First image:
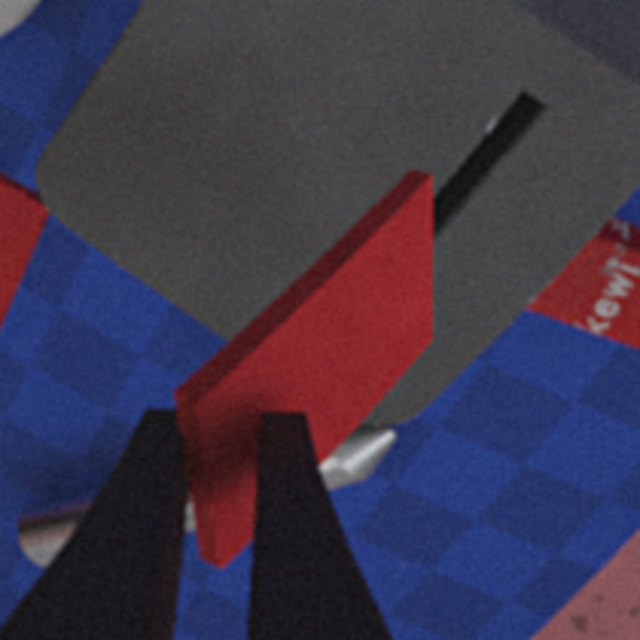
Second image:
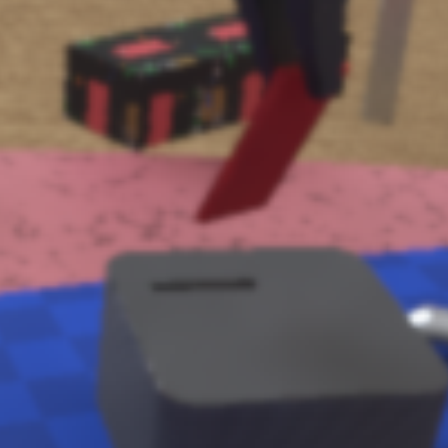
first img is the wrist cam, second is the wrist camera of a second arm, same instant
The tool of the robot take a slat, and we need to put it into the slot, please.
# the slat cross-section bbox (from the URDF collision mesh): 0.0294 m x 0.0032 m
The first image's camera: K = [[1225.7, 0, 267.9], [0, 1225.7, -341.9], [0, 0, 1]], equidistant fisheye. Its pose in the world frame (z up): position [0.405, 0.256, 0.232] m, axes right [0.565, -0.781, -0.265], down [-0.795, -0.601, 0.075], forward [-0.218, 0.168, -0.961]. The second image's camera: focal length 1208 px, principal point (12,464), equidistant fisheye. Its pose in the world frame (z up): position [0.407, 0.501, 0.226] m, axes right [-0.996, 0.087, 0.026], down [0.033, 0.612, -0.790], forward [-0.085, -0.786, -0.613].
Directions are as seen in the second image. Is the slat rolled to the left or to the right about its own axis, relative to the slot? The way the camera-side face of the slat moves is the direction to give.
right
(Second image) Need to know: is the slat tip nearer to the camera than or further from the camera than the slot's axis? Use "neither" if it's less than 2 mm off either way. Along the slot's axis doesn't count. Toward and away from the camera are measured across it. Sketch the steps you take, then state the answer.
The second image: tip at (230,212), slot at (205,284)
The first image: tip at (423,257), slot at (473,170)
Let g be the gap along the axis, d the offset away from the second image's camera, and s the offset to the right in the second image
s ≈ 4.3 mm
In the second image it looks 20.1 mm out along the axis: 0.88 g + 0.48 d = 20.1
In the first image it looks -3.8 mm across the axis (right is positive): 0.72 d - 0.69 s = -3.8
Solving: g = 23.5 mm, d = -1.2 mm
Answer: neither
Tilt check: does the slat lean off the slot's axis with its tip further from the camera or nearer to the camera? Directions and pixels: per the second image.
further
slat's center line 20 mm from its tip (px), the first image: (344,342)
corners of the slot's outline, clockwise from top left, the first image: (522,92), (544,106), (427,242), (406,228)
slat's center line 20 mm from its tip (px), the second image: (264,156)
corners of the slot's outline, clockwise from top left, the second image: (151,283), (254,279), (258,286), (155,290)
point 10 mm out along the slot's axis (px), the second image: (209,253)
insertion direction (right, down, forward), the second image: [-0.03, 0.79, 0.61]
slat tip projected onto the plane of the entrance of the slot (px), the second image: (220,288)
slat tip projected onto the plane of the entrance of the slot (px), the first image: (446,178)
